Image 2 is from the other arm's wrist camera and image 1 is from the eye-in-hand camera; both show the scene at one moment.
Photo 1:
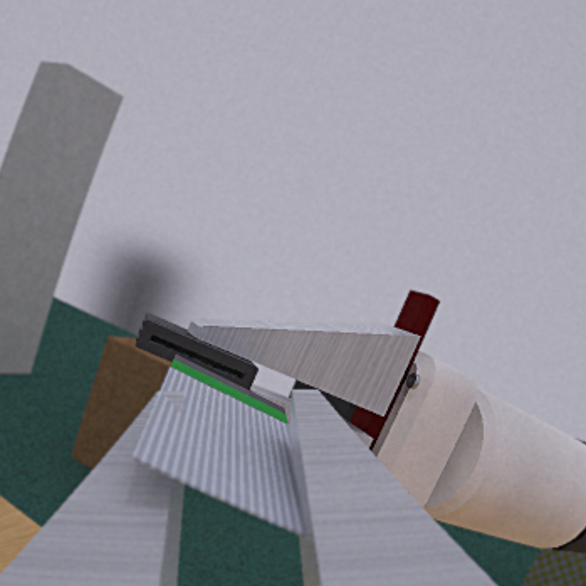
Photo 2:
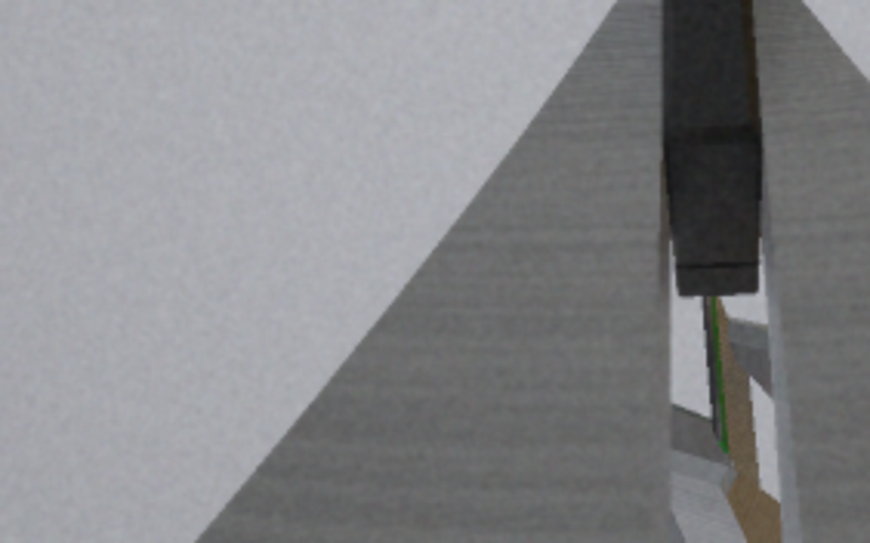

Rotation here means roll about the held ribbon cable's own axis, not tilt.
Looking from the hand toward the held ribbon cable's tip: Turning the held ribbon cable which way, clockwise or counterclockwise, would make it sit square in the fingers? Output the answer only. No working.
counterclockwise
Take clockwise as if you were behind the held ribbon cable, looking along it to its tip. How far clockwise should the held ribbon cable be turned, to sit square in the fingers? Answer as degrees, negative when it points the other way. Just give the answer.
-28
